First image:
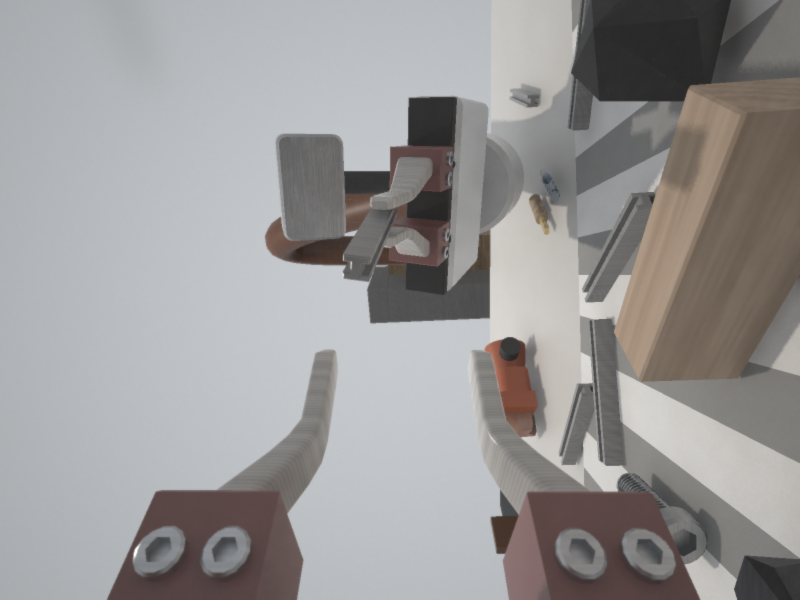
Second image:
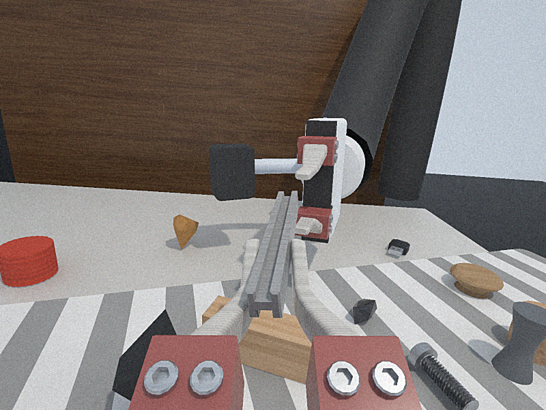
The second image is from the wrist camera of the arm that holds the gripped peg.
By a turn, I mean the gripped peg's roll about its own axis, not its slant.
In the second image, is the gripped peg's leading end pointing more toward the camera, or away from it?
Away
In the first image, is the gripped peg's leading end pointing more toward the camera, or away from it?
Toward
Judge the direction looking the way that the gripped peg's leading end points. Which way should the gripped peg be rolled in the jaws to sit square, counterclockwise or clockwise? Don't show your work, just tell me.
Clockwise
